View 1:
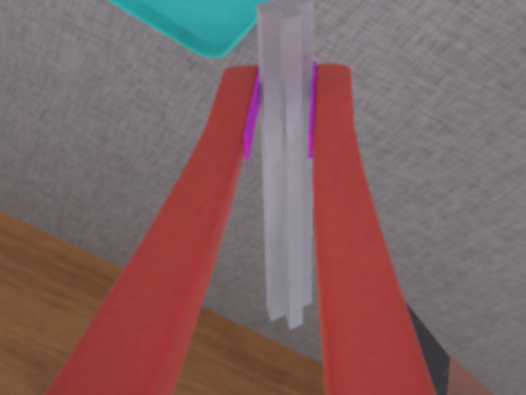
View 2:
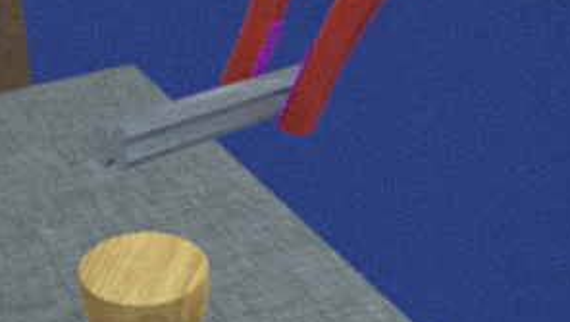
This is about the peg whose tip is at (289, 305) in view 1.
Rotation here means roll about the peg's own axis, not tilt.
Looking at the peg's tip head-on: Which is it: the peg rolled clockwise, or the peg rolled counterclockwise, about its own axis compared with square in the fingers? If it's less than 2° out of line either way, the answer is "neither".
clockwise

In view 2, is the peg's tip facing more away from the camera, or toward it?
toward
